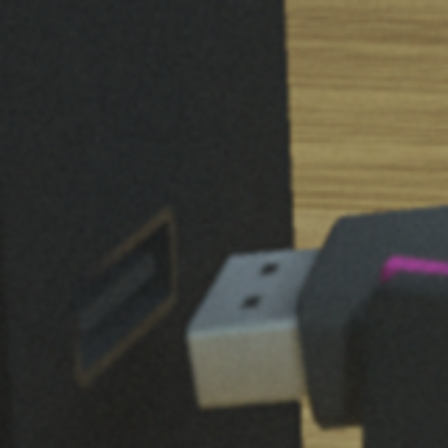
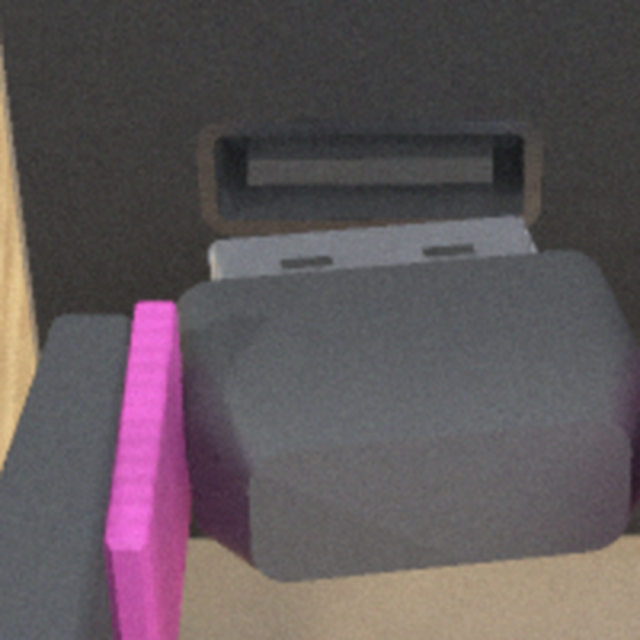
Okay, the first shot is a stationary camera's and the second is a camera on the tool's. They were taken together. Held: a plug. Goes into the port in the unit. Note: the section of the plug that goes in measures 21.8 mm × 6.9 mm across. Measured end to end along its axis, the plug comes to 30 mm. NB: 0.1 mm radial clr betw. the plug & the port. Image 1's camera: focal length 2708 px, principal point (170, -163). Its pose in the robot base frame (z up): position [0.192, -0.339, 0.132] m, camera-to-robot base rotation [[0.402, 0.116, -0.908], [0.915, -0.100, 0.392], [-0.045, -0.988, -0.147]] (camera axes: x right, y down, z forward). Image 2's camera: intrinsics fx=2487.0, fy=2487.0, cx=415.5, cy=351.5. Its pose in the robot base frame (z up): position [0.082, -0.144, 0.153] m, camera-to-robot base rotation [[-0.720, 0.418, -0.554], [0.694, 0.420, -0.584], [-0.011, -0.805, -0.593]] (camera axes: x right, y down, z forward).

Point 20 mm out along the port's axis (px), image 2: (365, 343)
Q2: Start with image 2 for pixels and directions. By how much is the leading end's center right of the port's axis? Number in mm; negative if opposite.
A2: 0
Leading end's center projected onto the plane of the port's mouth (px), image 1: (127, 322)
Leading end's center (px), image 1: (214, 329)
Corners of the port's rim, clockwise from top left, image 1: (76, 293), (168, 218), (172, 294), (80, 376)
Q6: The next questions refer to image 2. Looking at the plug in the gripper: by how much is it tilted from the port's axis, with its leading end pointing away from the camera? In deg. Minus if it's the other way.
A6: 7
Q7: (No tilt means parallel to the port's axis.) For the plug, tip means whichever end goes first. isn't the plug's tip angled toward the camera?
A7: no
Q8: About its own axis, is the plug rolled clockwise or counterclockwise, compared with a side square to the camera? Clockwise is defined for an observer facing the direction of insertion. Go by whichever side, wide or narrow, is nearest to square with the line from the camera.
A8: Clockwise
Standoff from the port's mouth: 8 mm
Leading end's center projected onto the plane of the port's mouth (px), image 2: (370, 208)
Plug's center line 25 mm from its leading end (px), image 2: (428, 460)
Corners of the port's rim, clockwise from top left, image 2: (212, 135), (525, 133), (524, 218), (218, 220)
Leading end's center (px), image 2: (368, 271)
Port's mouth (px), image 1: (126, 293)
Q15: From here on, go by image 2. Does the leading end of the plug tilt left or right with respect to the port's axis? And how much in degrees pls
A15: Left, 9°
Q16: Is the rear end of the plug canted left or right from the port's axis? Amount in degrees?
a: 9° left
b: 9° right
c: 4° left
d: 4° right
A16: b
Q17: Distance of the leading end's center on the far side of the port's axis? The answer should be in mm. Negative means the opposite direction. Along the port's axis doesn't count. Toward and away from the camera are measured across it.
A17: 3
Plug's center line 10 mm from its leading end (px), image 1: (328, 318)
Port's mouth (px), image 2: (370, 177)
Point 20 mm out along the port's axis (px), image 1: (348, 310)
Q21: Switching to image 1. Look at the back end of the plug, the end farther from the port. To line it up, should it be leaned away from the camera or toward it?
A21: Toward it
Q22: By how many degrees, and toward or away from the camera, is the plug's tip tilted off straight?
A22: 7 degrees, toward the camera.
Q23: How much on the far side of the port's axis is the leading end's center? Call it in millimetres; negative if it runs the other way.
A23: 1
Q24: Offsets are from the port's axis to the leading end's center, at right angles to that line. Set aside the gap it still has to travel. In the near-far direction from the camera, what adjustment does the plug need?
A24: Move it nearer the camera.
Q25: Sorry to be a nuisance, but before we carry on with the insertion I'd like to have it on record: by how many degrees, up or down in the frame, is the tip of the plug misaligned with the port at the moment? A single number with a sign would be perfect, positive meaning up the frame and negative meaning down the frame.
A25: -10°
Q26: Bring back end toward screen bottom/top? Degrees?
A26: Toward screen bottom, 10°
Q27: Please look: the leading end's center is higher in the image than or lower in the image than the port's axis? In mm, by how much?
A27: Lower, 2 mm
